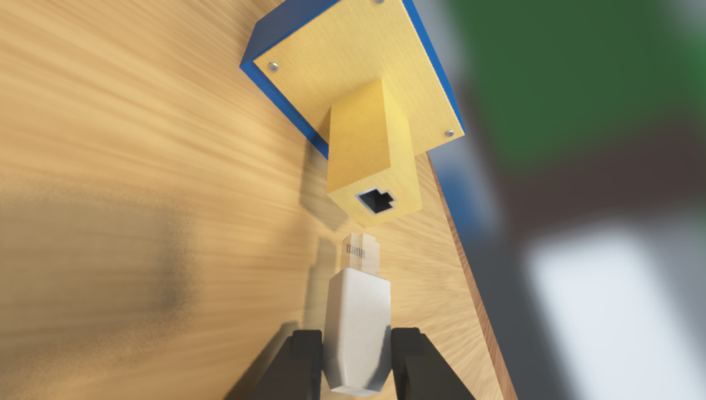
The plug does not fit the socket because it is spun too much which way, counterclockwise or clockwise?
counterclockwise

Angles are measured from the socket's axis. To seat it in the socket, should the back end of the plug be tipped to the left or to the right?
right

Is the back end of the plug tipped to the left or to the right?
left

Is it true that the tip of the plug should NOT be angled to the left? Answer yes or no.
no

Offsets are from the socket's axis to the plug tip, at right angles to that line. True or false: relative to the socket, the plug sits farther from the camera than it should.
True

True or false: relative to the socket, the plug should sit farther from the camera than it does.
False

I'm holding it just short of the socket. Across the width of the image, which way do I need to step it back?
To the right.

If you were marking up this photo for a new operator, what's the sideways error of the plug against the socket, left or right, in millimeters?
Left, 6 mm

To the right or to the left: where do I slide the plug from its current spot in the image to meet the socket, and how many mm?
To the right, 6 mm

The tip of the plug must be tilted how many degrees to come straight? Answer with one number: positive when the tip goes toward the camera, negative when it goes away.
+2°

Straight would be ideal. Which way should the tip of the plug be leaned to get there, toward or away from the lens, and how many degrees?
Toward the lens, 2°

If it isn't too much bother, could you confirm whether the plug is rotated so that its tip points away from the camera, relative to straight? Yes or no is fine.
Yes
